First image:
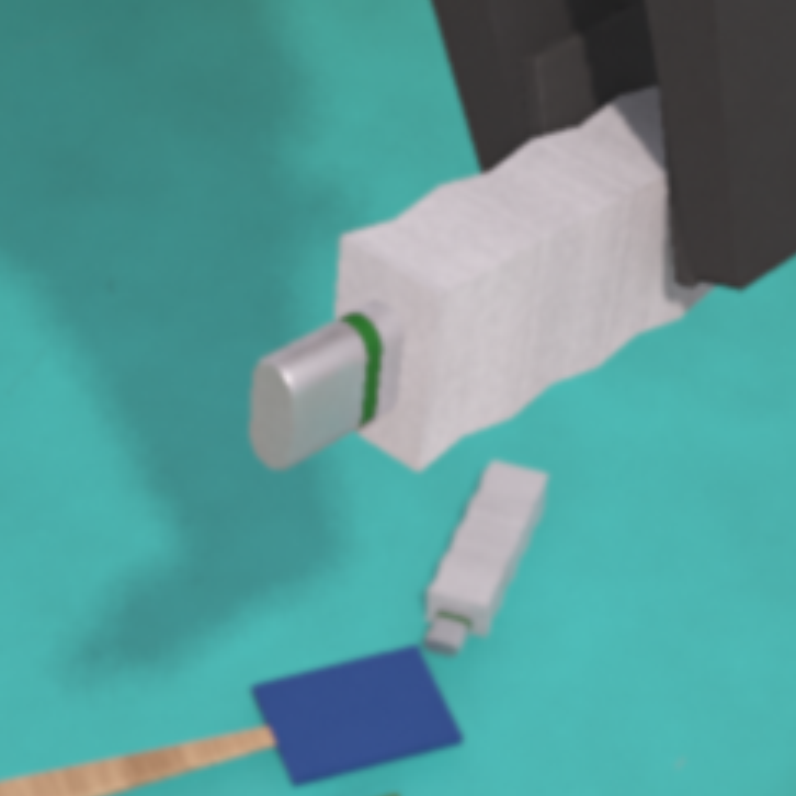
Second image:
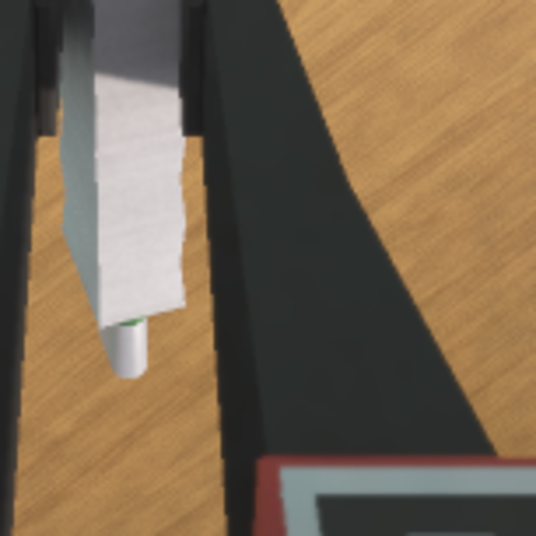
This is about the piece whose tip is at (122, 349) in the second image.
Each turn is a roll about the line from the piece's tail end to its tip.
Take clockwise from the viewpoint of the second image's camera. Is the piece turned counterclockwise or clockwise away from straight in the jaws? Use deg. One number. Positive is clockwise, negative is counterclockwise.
-17.3
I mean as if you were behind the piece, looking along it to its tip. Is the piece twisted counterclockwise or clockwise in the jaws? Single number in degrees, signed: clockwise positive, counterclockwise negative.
-17.3
